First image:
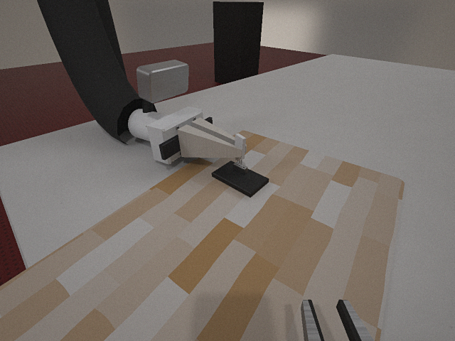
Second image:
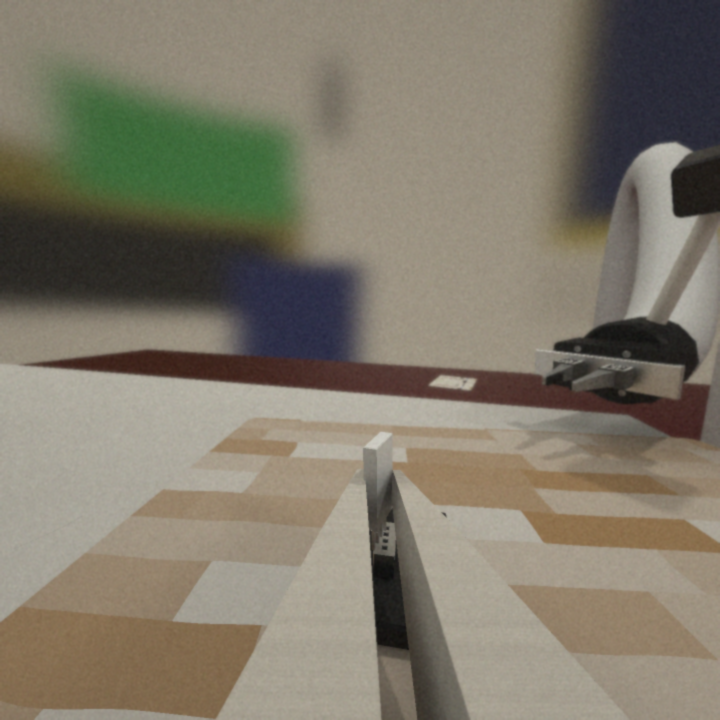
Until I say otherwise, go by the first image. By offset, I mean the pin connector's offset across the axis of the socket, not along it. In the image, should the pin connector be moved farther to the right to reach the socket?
Yes
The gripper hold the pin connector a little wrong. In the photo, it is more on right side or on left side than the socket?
Left side
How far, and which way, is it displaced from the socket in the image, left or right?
2.4 mm left
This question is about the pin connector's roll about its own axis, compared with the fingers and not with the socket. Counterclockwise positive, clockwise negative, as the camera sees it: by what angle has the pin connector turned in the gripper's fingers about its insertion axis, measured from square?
-25°
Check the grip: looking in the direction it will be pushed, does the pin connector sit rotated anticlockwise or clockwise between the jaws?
It sits rotated clockwise between the jaws.
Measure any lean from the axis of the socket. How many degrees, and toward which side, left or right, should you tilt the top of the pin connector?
2 degrees, left
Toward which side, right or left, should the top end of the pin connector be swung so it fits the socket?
left
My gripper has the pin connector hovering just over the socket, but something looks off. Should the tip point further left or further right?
Further right.
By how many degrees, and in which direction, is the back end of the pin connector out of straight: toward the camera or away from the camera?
2°, away from the camera
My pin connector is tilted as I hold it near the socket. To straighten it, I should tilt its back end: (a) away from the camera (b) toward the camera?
b
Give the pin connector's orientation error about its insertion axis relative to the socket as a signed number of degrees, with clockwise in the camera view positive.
16°
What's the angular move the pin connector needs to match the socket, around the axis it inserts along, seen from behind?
16 degrees counterclockwise
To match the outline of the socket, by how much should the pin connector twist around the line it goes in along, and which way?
Anticlockwise, 16°.
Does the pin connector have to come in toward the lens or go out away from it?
in
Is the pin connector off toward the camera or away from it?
away
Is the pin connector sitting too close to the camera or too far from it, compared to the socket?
Too far
